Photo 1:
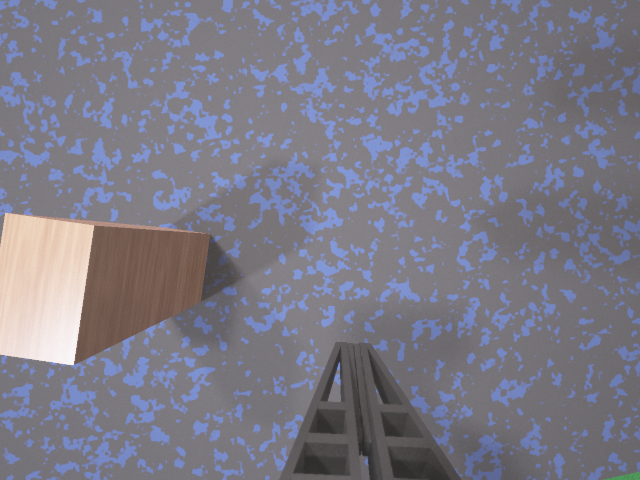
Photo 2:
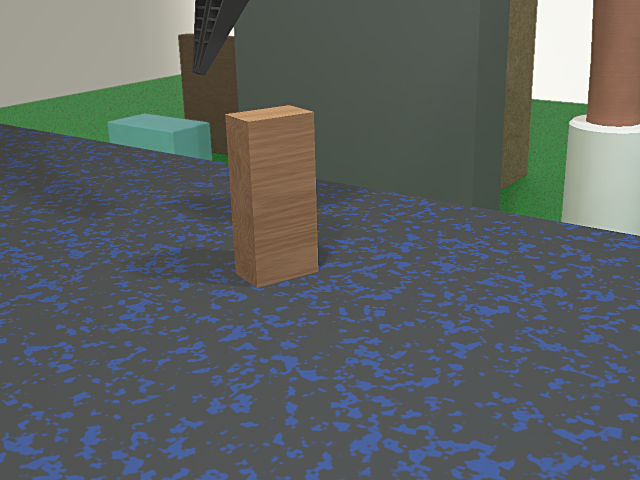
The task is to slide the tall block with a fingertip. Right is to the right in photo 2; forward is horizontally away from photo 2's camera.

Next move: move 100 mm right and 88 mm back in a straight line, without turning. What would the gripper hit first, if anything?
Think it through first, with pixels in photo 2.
Path of the gripper's tip: [198, 73] to [342, 90]
Height above the table: 119 mm to 119 mm
Nothing is in the way.
Answer: Nothing
